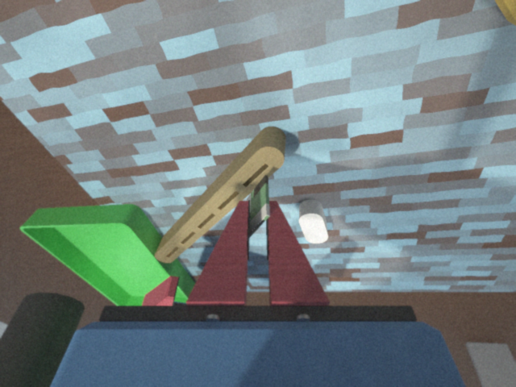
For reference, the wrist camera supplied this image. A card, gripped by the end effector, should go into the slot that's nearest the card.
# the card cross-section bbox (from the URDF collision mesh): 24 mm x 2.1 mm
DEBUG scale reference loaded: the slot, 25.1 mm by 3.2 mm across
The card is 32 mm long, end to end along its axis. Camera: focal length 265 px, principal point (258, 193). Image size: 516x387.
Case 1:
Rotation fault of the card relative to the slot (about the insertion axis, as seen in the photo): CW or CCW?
CCW

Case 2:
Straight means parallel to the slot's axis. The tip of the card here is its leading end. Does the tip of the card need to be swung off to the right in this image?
Yes.

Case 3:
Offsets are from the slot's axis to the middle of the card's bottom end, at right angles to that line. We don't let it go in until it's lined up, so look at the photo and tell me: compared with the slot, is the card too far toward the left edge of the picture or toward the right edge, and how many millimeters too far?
Toward the right edge, 2.4 mm

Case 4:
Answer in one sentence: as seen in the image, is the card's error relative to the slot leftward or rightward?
Its error is rightward.

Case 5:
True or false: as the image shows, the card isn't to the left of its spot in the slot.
True

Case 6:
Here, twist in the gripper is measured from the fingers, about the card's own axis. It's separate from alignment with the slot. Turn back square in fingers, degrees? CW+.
-29°

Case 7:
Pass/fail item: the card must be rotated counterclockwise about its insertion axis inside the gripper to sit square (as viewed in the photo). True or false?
True
